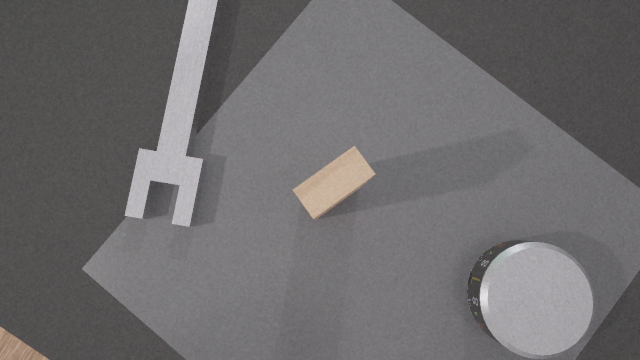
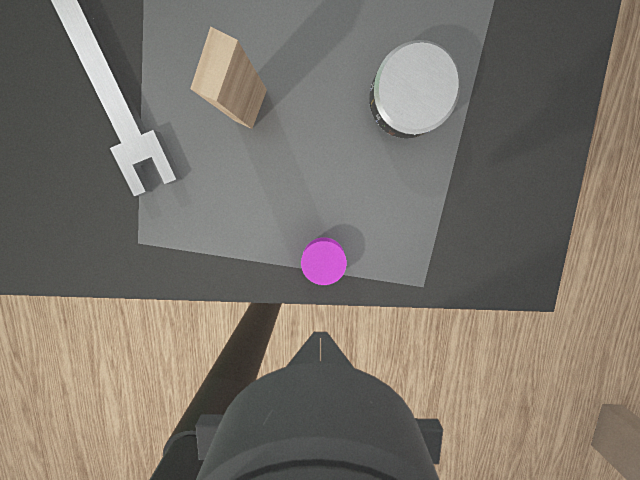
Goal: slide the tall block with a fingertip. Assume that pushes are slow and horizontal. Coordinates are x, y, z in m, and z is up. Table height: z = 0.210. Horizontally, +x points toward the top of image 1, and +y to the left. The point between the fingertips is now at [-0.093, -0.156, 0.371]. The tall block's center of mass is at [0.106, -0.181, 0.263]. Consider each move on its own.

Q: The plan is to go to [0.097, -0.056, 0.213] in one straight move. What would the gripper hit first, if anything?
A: The wrench

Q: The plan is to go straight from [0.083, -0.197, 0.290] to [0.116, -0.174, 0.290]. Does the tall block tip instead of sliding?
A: Yes.

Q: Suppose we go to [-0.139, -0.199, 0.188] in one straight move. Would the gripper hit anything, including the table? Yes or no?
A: Yes

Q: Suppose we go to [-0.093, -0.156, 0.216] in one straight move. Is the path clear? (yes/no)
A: no
